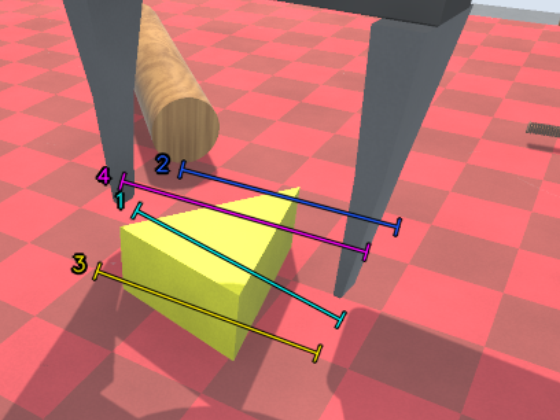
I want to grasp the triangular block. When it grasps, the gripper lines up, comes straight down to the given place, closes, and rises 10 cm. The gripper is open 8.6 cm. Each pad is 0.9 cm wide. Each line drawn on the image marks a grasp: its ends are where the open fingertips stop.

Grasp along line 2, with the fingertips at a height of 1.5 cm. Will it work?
No.
